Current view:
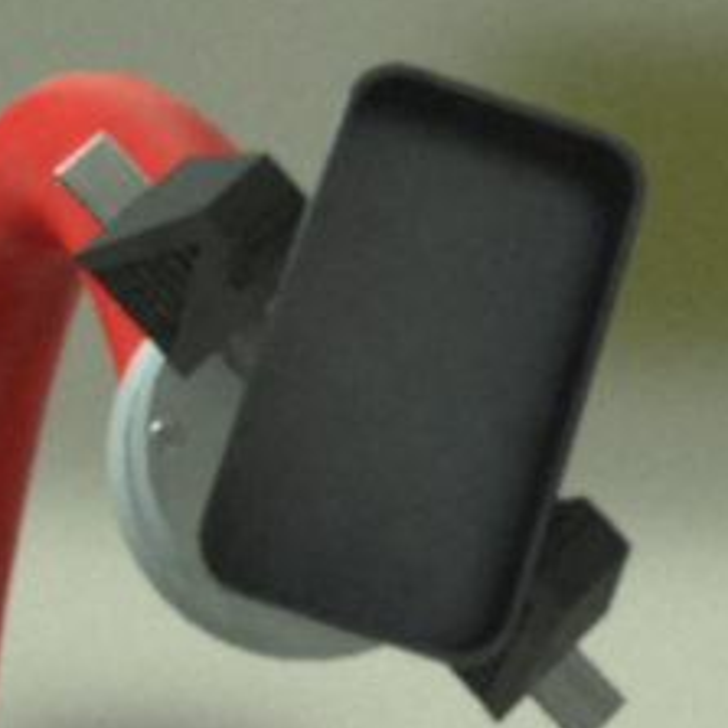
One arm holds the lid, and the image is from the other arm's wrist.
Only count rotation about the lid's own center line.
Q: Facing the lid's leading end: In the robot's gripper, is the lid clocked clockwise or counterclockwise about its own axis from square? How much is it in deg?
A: Counterclockwise, 29°
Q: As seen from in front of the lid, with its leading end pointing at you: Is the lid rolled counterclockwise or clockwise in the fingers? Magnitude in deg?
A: Counterclockwise, 29°
